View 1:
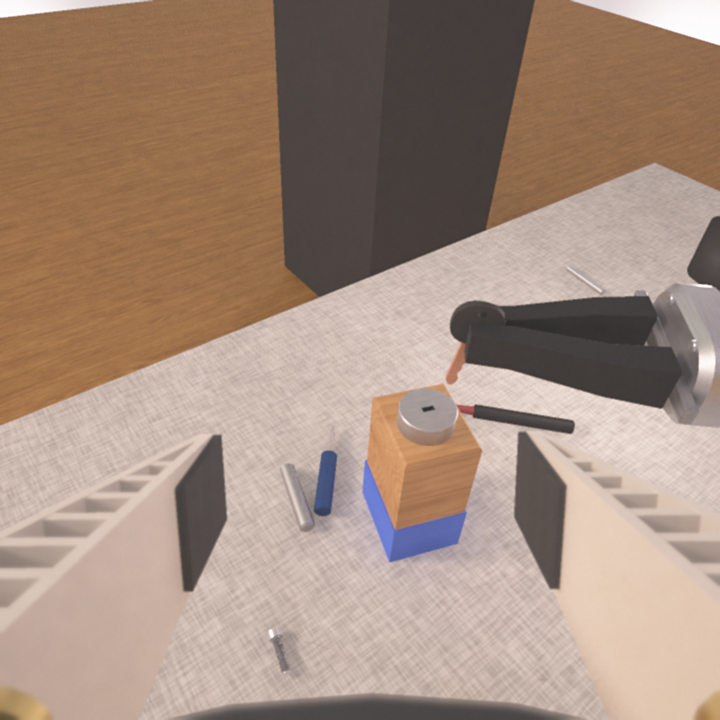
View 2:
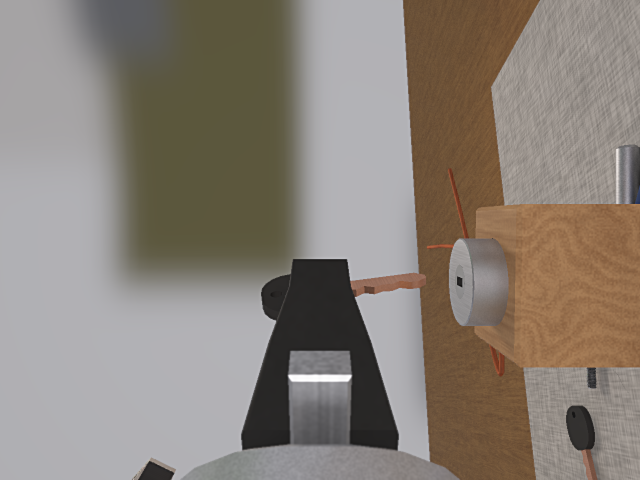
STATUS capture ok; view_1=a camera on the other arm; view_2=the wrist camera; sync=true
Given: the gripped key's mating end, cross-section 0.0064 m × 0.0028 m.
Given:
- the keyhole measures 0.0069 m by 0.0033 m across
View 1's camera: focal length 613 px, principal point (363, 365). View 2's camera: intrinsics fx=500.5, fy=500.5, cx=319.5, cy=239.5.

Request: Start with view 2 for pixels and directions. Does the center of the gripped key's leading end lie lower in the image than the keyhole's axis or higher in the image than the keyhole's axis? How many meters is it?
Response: 0.0008 m higher
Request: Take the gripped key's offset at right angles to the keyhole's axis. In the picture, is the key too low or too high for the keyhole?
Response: It's too high in the picture.
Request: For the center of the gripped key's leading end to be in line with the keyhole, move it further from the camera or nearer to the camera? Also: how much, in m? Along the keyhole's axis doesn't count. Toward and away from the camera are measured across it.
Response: 0.0111 m further
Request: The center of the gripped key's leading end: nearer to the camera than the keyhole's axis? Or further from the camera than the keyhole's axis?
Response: Nearer
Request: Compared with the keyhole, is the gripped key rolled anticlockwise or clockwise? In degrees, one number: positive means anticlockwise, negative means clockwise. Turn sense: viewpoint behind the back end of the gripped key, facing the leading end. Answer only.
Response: -22
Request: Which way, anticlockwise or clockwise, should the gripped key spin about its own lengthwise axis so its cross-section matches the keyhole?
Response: Anticlockwise
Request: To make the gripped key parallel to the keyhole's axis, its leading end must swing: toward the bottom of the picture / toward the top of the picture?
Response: Down
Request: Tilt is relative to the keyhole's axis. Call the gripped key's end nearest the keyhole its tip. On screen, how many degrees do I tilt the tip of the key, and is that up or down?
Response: 7°, down
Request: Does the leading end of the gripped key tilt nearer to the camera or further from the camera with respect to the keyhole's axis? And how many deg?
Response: 6 deg further
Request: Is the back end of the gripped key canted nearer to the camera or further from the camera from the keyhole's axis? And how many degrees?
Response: 6 deg nearer
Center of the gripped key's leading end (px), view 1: (449, 382)
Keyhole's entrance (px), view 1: (428, 408)
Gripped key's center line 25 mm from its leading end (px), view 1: (464, 349)
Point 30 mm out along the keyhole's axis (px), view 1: (435, 368)
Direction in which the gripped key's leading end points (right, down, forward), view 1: [-0.20, 0.66, 0.72]
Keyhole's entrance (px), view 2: (459, 281)
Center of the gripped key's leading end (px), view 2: (425, 279)
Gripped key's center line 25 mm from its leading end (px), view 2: (353, 289)
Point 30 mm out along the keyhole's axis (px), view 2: (377, 281)
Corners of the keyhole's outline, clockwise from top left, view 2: (457, 276), (462, 278), (462, 287), (457, 285)
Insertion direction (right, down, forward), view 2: [1.00, 0.00, 0.00]
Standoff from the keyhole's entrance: 0.0149 m
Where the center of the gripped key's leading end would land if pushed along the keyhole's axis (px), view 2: (468, 279)
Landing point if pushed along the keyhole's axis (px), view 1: (445, 402)
